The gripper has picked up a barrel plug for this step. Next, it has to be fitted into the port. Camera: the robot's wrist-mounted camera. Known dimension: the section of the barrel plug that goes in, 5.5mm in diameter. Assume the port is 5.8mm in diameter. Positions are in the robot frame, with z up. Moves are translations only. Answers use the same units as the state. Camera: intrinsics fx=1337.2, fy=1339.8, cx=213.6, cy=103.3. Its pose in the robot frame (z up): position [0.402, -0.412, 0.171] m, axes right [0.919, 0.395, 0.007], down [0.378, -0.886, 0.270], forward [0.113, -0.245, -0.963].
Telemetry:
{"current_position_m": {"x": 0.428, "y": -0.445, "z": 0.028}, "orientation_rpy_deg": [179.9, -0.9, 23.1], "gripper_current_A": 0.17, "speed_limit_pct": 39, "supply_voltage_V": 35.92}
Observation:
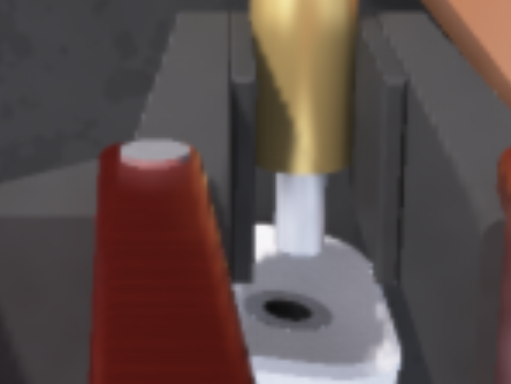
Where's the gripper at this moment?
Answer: {"x": 0.428, "y": -0.445, "z": 0.028}
